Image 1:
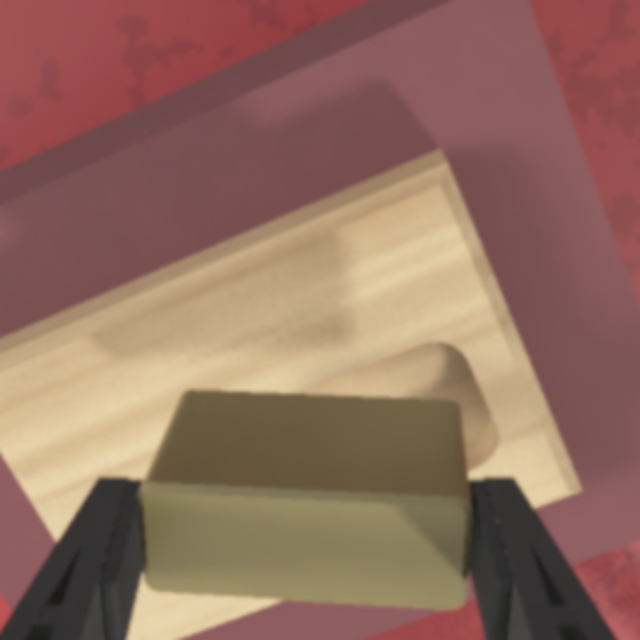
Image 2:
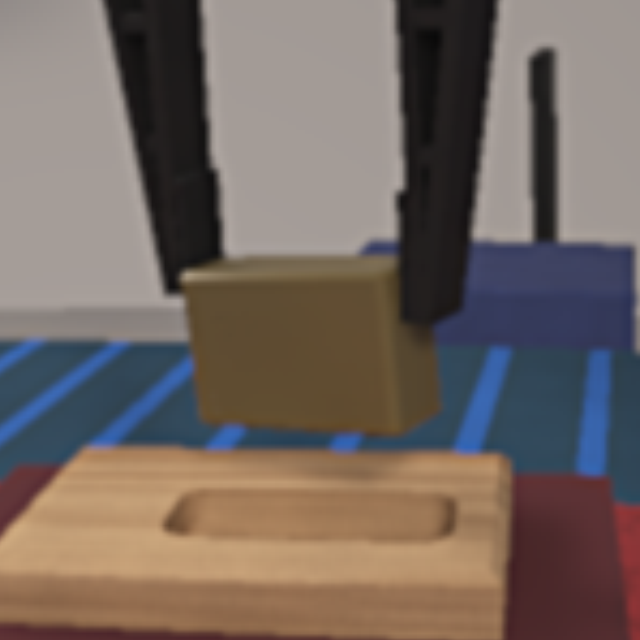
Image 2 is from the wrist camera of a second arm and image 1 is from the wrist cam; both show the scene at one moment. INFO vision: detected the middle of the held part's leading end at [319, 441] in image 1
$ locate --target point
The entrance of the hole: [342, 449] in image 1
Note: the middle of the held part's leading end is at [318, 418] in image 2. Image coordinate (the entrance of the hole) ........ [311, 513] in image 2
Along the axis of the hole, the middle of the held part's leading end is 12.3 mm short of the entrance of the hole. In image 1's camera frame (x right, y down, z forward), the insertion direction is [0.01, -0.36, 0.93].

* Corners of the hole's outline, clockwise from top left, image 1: [174, 442], [455, 330], [509, 456], [239, 558]
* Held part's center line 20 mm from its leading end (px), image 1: [305, 529]
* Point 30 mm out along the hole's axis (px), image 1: [347, 574]
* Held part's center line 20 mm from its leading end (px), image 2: [304, 290]
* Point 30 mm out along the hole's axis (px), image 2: [304, 318]
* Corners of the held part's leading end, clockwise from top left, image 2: [202, 424], [250, 401], [439, 413], [397, 437]
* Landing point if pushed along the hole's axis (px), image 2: [321, 494]
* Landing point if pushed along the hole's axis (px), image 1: [319, 399]
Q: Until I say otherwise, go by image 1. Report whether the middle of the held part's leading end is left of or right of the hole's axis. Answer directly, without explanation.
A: Left
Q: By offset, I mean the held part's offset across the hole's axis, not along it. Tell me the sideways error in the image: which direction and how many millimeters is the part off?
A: Left, 3.1 mm
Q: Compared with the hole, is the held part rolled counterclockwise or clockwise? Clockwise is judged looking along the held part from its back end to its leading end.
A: Clockwise
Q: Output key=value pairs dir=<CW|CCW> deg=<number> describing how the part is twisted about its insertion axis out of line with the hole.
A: dir=CW deg=24
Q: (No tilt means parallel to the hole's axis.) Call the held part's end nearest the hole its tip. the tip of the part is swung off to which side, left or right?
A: right
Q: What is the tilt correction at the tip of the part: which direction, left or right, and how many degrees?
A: Left, 4°
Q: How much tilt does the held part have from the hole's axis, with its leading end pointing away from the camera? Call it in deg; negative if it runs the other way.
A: -1
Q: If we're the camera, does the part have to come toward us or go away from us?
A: away from us
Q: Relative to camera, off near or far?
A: Near
